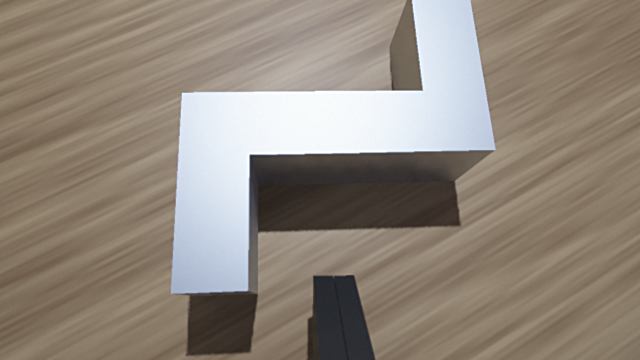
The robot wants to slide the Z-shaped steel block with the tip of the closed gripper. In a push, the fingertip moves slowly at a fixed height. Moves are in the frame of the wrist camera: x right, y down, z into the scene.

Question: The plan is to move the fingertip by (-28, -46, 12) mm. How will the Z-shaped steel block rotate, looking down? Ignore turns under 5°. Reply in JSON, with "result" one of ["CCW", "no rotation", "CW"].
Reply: {"result": "CW"}
